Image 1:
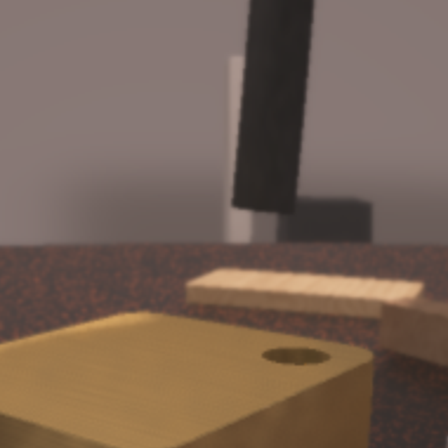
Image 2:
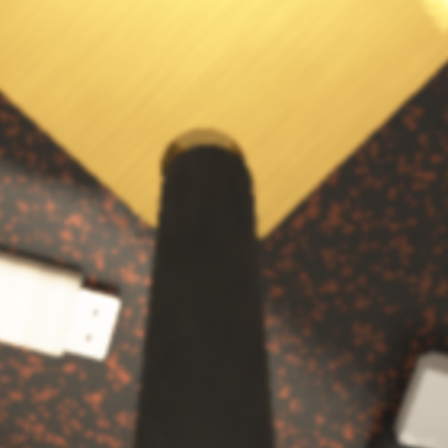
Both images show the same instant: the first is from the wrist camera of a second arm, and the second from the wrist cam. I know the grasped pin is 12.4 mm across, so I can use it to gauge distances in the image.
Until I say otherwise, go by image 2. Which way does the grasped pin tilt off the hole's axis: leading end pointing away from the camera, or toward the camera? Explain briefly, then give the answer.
If it were straight, the grasped pin would be seen about 19° from end-on
It's seen about 24° from end-on
Its rear end leans 24 - 19 = 5° away from the camera, so its leading end points toward the camera
=> Toward

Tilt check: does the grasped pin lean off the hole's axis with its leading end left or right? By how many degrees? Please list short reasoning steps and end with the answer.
Leading end at [207, 187]
50 mm back along its center line: [204, 416]
If it were straight, that would be at [202, 372]
The difference has a component of 3.7 px right
At about 11.12 px/mm, that's 3.7 / 11.12 = 0.3 mm
Its rear end leans asin(0.3 / 50) = 0° that way
=> 0°

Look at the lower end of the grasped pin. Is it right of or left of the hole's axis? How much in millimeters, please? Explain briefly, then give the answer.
Leading end at [207, 187], hole at [203, 169]
Gap along the axis ≈ 28.8 mm
Pushed straight in, it lands at [209, 126]
Its miss has a component of 4.0 px right
Scale that way ≈ 6.32 px/mm
Offset = 4.0 / 6.32 = 0.6 mm
=> 0.6 mm right

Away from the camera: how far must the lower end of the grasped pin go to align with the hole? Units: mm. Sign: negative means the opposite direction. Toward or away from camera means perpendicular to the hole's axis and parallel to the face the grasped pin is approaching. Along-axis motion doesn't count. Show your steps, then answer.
Image 2: leading end at [207, 187], hole at [203, 169]
Image 1: leading end at [262, 210], hole at [296, 355]
Let g be the gap along the axis, d the offset away from image 2's camera, and s the offset to the right in image 2
s ≈ 0.6 mm
In image 2 it looks 2.3 mm out along the axis: 0.32 g + 0.95 d - 0.01 s = 2.3
In image 1 it looks 27.7 mm out along the axis: 0.97 g + 0.05 d + 0.24 s = 27.7
Solving: g = 28.8 mm, d = -7.3 mm
=> +7.3
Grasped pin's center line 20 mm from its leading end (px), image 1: [272, 106]
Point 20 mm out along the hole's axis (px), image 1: [299, 255]
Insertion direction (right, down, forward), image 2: [0.05, -0.25, 0.97]
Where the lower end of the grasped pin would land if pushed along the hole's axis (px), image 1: [260, 355]
